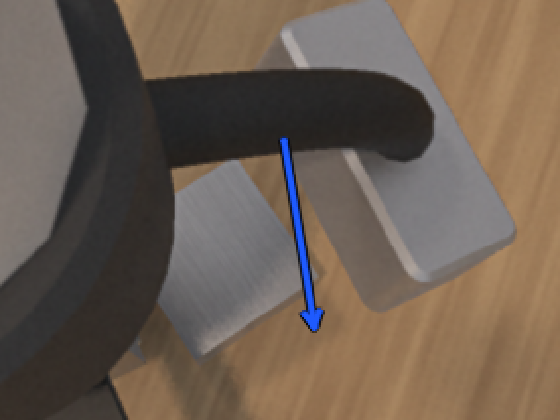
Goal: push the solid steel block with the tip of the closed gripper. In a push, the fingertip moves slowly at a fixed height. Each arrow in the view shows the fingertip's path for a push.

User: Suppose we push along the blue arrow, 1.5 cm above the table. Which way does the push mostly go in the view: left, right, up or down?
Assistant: down

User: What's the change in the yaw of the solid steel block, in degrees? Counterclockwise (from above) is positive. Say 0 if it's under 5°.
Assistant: -21
